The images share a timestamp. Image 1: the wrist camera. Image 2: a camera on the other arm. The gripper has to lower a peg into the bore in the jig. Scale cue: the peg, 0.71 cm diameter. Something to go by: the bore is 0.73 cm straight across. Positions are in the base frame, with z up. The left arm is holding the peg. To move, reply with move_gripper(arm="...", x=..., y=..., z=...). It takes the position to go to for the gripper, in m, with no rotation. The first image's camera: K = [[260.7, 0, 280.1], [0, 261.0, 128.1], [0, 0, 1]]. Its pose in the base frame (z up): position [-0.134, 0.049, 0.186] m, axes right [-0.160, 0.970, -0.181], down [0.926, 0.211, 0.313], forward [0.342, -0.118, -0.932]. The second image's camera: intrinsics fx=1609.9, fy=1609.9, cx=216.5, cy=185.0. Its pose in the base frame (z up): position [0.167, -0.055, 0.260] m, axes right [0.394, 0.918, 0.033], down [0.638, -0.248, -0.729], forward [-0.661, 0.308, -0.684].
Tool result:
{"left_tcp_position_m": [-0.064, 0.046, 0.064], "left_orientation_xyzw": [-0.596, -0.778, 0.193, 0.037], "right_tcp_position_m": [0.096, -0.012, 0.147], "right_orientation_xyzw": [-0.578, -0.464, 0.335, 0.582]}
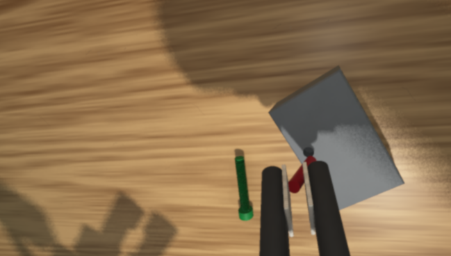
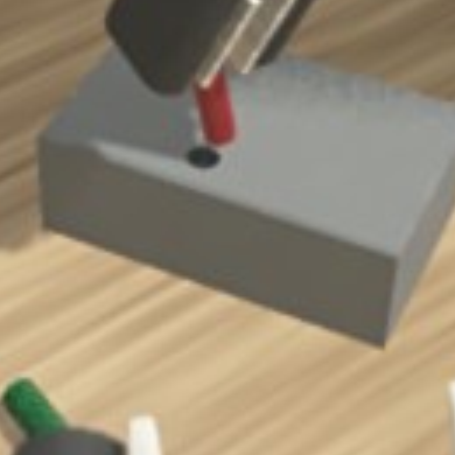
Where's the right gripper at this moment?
[0.096, -0.012, 0.147]
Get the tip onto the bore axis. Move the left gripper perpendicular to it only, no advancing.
move_gripper(arm="left", x=-0.066, y=0.043, z=0.064)
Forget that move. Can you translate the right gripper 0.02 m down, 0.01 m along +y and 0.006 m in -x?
move_gripper(arm="right", x=0.090, y=-0.002, z=0.127)
